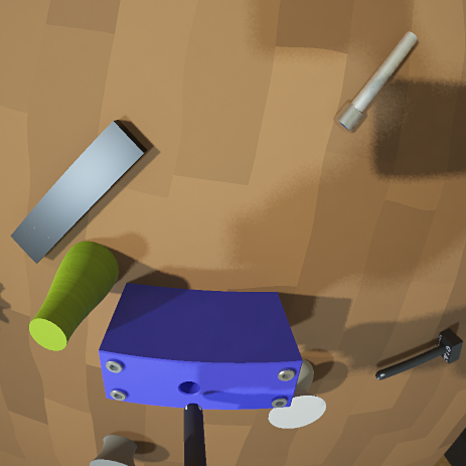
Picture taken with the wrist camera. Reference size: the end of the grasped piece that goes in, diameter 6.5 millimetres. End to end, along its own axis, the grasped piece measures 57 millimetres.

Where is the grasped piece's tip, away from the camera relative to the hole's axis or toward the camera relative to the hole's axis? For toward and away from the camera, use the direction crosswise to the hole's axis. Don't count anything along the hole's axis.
away

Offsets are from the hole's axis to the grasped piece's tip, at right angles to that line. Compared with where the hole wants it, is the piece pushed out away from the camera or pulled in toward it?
Pushed out

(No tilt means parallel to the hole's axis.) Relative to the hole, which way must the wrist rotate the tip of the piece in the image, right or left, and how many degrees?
Right, 2 degrees
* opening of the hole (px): (189, 388)
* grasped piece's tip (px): (193, 404)
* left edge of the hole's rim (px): (179, 388)
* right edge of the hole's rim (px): (200, 389)
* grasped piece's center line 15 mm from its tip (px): (194, 437)
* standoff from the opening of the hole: 6.3 mm
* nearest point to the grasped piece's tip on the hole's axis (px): (189, 401)
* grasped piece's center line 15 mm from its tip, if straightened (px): (192, 437)
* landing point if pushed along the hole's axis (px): (193, 392)
